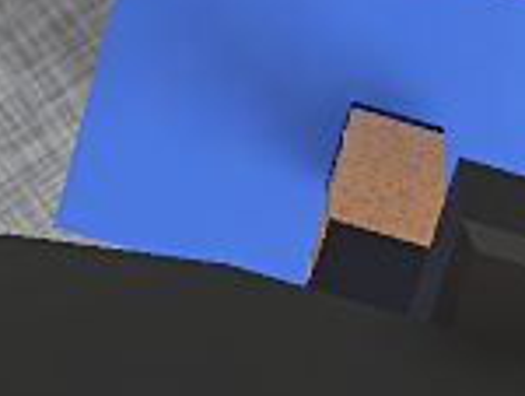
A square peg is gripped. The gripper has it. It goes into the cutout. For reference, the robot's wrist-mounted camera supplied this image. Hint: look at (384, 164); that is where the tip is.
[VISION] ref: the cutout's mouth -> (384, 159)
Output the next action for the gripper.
It's lined up and straight, so slide it straight in.
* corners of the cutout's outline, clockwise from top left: (351, 100), (444, 128), (417, 216), (324, 189)
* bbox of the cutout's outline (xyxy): [324, 100, 444, 216]
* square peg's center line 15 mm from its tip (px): (379, 201)
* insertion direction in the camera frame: [0.02, -0.16, 0.99]
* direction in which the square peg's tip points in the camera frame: [0.02, -0.16, 0.99]
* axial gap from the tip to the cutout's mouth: 2.0 mm
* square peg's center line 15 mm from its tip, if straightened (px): (380, 201)
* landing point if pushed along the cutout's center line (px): (384, 159)
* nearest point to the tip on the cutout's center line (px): (384, 163)
